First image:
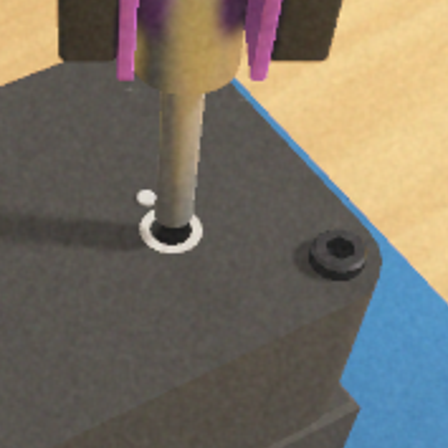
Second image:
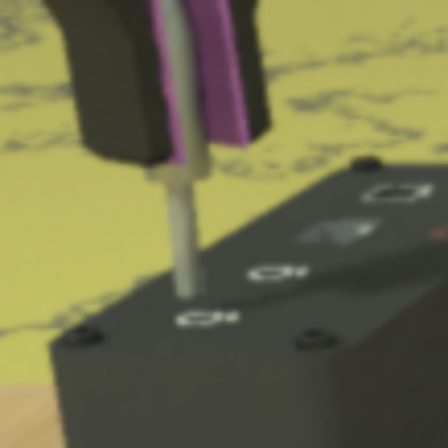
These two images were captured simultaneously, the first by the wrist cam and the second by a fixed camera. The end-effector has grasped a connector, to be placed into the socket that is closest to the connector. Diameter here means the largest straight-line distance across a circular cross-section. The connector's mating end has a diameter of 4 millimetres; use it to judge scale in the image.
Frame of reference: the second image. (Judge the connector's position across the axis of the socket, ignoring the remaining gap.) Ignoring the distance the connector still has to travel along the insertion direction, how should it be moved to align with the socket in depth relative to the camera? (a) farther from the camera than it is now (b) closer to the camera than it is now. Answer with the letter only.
b
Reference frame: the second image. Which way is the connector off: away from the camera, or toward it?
away
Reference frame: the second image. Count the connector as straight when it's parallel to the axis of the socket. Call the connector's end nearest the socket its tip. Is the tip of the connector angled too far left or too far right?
Too far left
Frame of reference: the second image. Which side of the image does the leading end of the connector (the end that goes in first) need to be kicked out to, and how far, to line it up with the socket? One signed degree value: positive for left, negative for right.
-2°
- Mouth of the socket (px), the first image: (170, 229)
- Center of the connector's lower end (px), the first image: (173, 218)
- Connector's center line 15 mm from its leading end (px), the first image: (183, 90)
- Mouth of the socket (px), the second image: (200, 318)
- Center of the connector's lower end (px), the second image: (191, 296)
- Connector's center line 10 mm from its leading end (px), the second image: (184, 229)
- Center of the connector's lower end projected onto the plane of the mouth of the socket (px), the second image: (194, 316)
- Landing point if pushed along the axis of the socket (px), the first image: (170, 240)
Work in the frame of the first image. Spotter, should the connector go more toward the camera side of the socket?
No
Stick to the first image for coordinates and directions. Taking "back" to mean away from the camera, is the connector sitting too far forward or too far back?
too far forward
